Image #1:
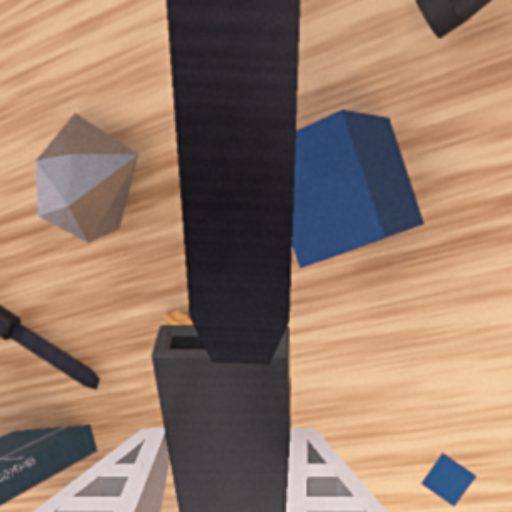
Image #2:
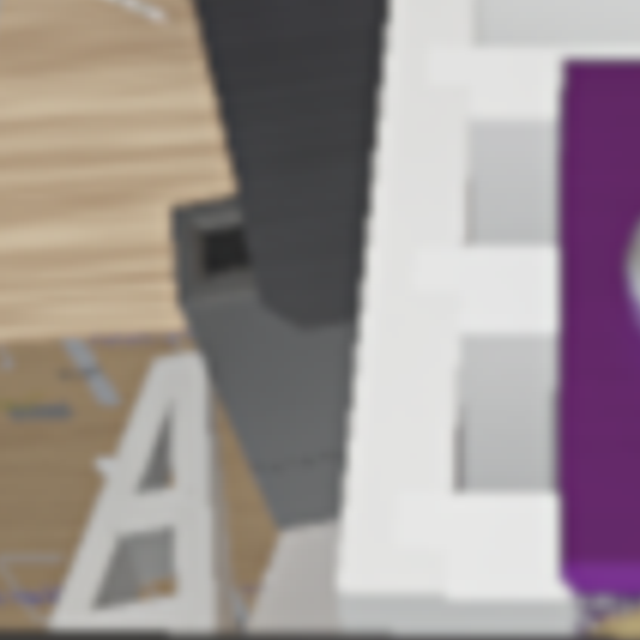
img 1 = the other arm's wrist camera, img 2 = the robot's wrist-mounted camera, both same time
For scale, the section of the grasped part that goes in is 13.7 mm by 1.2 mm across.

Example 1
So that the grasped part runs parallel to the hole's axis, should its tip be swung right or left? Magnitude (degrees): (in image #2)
right, 3°
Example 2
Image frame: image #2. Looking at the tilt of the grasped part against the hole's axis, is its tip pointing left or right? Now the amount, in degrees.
left, 3°
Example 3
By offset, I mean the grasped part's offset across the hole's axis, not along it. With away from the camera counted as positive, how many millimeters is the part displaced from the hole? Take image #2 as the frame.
-8.7 mm
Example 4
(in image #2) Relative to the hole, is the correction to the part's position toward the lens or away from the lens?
Away from the lens
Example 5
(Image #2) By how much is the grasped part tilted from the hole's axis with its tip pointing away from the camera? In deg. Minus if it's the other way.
1
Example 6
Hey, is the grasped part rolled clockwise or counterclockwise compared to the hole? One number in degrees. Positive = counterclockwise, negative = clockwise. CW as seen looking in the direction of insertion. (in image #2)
0
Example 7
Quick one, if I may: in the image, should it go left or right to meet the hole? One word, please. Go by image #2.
left
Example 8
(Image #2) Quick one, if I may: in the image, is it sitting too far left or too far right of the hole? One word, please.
right
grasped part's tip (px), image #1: (240, 362)
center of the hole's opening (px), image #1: (221, 339)
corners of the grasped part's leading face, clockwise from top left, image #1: (212, 359), (269, 361), (269, 364), (211, 362)
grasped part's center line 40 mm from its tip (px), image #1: (235, 76)
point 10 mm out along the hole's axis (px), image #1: (216, 284)
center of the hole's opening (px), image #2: (300, 231)
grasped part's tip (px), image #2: (356, 317)
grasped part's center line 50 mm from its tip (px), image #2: (316, 51)
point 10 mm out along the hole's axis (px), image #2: (286, 184)
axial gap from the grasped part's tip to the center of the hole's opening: 1.9 mm
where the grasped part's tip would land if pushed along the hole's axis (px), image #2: (358, 326)
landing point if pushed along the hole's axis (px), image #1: (241, 372)
